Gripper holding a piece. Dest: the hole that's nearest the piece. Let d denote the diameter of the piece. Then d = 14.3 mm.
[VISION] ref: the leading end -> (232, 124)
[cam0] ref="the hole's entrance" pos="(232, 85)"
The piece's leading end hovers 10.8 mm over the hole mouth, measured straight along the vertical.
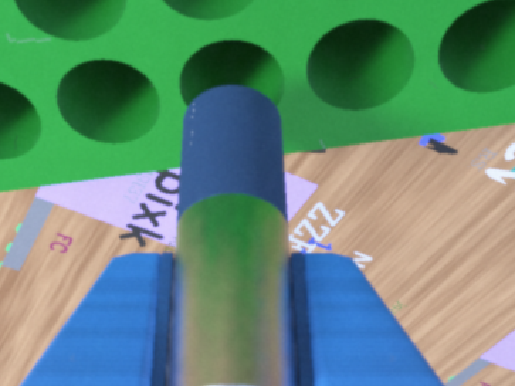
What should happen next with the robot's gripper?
Move the piece 1 mm further from the camera. Then push it straight in.
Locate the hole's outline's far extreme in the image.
(232, 127)
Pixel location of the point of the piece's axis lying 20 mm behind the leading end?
(232, 221)
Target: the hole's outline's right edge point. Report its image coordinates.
(284, 85)
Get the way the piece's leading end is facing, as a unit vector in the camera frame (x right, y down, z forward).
[0.00, -0.73, 0.68]
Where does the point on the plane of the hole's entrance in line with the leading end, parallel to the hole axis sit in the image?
(232, 80)
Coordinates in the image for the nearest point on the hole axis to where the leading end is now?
(231, 129)
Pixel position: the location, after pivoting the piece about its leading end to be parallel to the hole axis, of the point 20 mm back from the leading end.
(232, 221)
